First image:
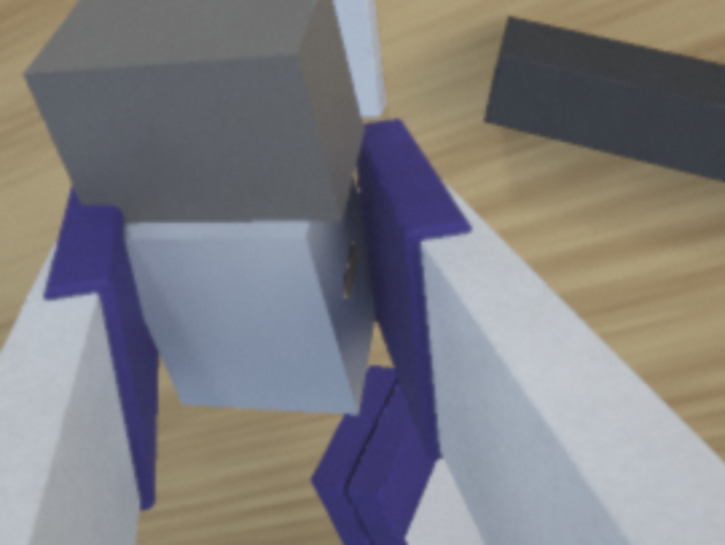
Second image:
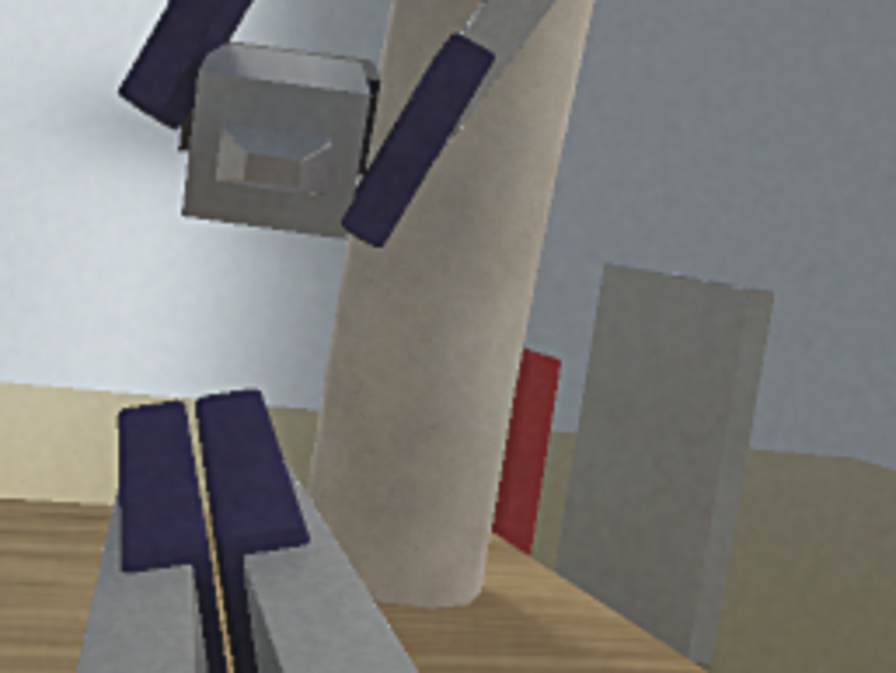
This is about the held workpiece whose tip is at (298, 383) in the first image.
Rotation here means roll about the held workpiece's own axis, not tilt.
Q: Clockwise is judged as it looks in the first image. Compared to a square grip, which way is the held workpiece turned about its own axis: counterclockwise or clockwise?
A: Clockwise
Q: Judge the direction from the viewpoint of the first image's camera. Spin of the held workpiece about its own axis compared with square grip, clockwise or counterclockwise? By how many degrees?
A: 21° clockwise
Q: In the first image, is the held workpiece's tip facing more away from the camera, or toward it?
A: Away
